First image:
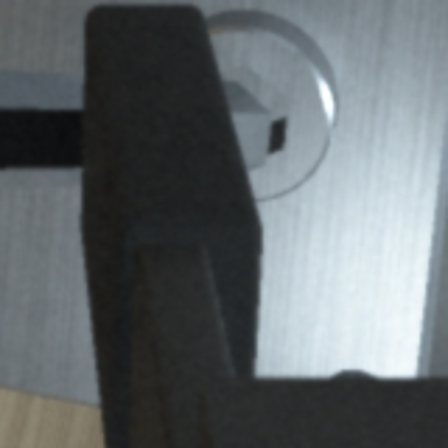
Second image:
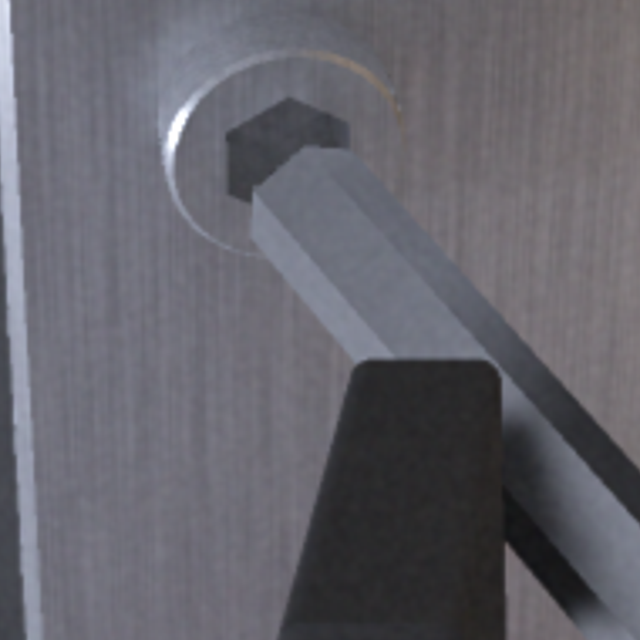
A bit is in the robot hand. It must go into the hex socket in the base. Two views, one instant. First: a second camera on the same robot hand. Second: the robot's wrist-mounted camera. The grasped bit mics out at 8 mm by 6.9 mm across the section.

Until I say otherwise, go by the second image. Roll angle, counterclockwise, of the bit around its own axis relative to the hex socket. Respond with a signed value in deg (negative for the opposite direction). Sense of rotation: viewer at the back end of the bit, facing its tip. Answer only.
3
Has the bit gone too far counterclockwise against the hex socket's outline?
Yes
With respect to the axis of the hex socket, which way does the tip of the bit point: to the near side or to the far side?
near side
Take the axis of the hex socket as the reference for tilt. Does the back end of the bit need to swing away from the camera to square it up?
No
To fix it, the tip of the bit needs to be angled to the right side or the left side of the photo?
It needs to be angled to the right side.
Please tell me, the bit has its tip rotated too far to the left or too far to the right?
Too far to the left.
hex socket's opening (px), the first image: (239, 116)
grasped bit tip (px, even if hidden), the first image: (233, 131)
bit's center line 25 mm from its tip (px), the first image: (53, 129)
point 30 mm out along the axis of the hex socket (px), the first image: (182, 257)
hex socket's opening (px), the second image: (288, 158)
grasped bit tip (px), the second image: (297, 188)
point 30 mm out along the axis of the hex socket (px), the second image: (369, 450)
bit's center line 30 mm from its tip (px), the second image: (594, 531)
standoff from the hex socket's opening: 3.7 mm
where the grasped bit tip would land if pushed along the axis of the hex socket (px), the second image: (288, 158)
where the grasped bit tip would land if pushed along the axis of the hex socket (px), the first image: (239, 116)
